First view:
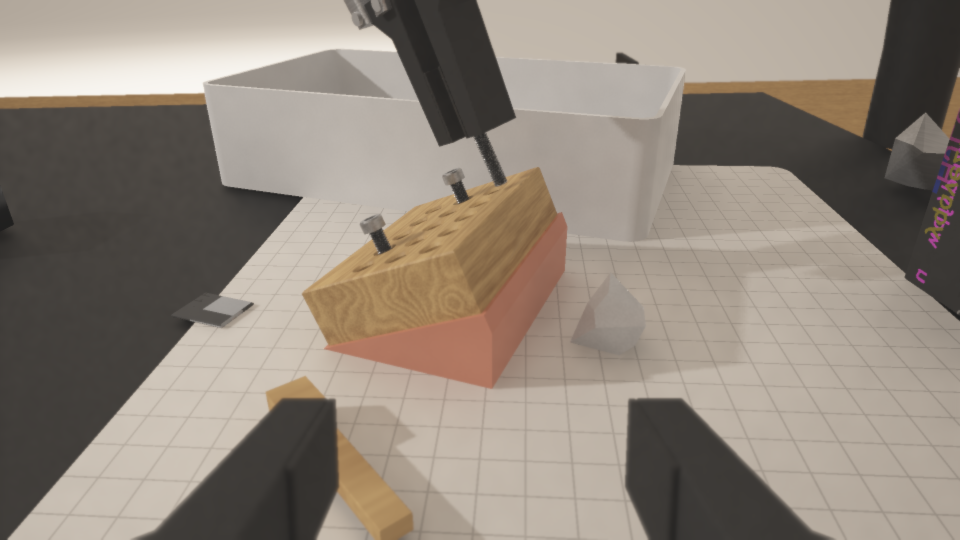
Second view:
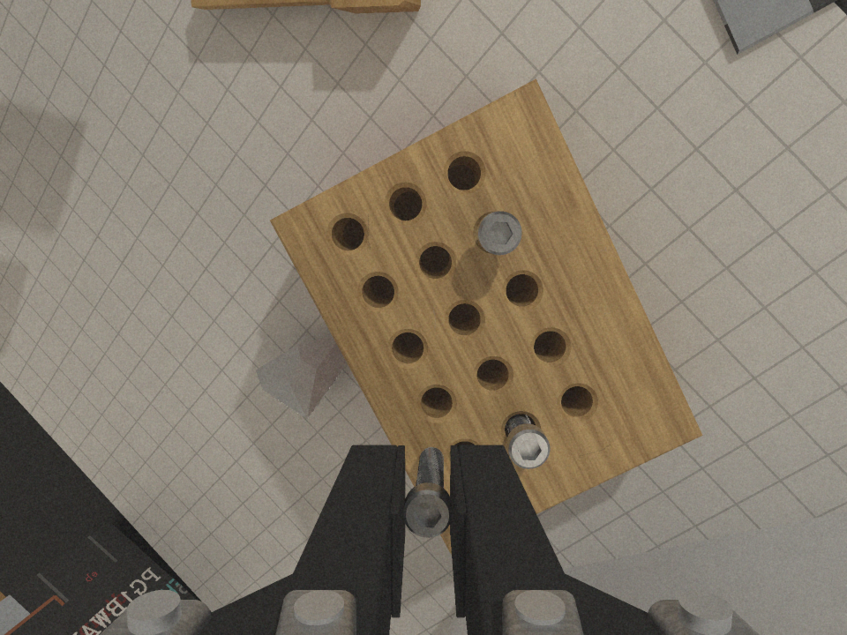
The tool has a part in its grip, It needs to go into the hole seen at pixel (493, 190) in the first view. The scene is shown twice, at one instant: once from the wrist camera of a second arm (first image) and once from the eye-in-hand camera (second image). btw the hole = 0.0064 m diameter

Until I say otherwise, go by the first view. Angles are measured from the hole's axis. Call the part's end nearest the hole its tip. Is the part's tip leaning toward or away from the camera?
It's leaning away from the camera.
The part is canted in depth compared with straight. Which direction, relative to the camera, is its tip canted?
Away from the camera
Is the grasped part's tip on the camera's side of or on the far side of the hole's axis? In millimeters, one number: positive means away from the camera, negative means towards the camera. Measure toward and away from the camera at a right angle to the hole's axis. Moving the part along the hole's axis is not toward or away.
-6
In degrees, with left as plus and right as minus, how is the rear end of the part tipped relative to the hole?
+2°
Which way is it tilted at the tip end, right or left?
right
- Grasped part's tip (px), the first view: (501, 183)
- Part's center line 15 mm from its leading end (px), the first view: (483, 144)
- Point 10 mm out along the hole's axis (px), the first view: (482, 164)
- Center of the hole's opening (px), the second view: (464, 457)
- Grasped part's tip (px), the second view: (431, 458)
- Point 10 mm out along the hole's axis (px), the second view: (467, 476)
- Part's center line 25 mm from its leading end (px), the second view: (428, 505)
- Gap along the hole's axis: 2 mm
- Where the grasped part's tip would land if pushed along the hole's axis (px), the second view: (431, 454)
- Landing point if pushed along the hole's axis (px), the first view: (503, 189)
